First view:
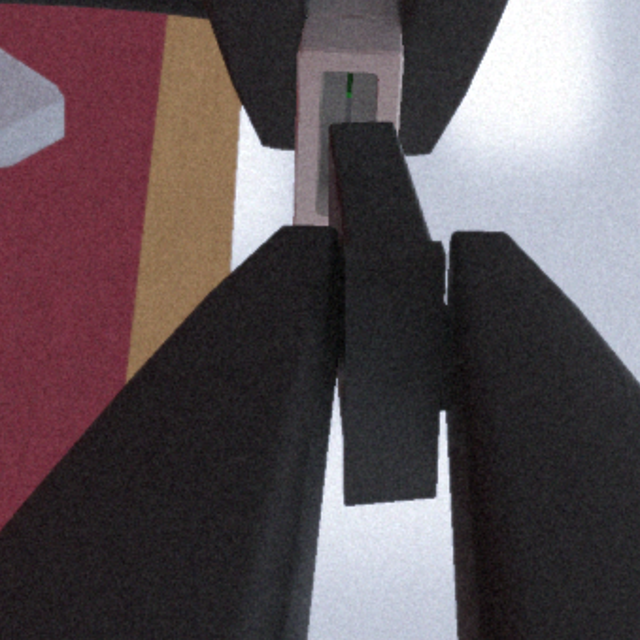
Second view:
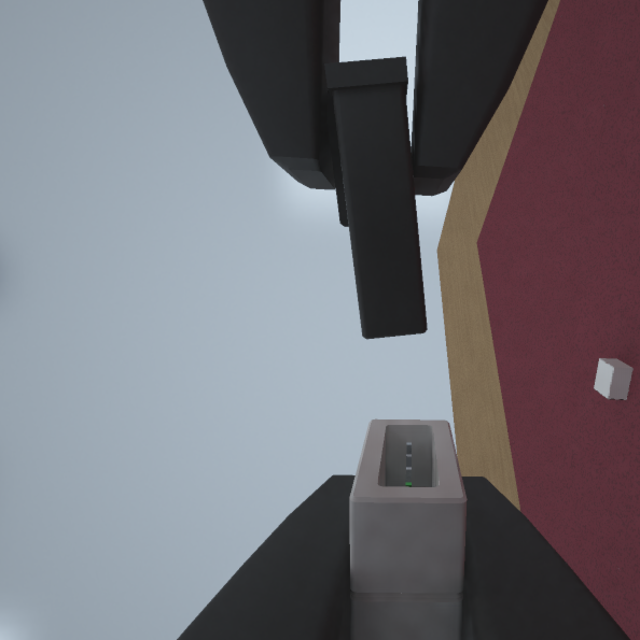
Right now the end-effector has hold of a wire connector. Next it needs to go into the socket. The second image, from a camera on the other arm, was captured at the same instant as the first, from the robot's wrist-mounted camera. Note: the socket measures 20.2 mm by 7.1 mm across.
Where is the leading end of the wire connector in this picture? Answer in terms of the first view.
x=360, y=209
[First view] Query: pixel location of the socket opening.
x=346, y=146
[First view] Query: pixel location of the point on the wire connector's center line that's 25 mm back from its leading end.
x=393, y=383
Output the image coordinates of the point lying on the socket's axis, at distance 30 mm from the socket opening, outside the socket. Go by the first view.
x=335, y=311
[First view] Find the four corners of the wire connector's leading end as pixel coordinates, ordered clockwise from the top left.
x=327, y=122, x=394, y=119, x=391, y=291, x=327, y=295
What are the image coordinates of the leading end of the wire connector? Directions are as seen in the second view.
x=394, y=319
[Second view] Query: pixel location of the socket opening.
x=408, y=451
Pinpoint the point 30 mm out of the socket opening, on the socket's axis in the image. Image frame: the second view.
x=412, y=219
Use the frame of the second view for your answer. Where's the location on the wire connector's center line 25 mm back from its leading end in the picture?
x=370, y=95
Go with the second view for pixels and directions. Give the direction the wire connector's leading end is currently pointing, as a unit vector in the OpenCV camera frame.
[0.09, 0.97, 0.22]
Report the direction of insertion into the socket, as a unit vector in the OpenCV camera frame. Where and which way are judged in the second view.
[-0.02, 0.99, 0.16]
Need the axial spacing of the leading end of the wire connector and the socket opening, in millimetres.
18.1 mm
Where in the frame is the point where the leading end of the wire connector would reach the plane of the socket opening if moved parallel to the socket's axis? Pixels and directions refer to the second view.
x=393, y=459
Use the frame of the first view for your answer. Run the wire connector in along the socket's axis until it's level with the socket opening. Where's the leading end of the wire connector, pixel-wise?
x=363, y=126
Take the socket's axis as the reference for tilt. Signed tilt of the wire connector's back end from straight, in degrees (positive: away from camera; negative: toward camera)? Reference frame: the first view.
-3°
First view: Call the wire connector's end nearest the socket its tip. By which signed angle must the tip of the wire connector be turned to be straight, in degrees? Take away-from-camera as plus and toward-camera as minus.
-3°
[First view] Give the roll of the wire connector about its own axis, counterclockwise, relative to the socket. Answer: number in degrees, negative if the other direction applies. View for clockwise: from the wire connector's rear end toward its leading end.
2
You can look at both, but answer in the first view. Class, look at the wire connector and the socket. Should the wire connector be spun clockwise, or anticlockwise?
clockwise
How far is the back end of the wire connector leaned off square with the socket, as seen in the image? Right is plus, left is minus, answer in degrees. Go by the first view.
6°
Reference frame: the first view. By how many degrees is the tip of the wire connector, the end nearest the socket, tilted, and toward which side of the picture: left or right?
6° to the left
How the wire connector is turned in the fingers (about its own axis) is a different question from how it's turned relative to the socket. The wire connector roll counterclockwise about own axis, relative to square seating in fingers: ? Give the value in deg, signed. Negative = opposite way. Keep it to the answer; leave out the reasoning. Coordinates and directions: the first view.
0
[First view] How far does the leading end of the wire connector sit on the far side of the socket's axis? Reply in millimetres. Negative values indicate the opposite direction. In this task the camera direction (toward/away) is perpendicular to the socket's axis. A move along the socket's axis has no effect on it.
-2.8
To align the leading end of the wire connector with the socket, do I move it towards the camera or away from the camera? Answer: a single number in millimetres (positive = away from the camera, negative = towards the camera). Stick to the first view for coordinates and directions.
2.8
